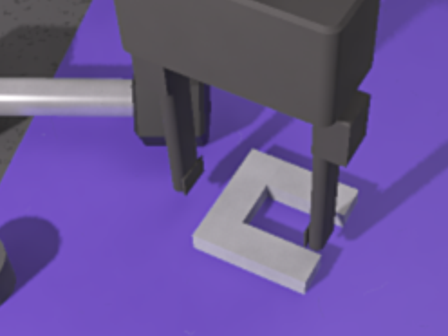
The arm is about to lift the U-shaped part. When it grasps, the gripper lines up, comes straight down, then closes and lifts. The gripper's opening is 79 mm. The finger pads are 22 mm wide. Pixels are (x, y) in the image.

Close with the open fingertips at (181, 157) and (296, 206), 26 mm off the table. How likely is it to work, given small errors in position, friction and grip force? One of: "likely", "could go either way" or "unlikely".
unlikely
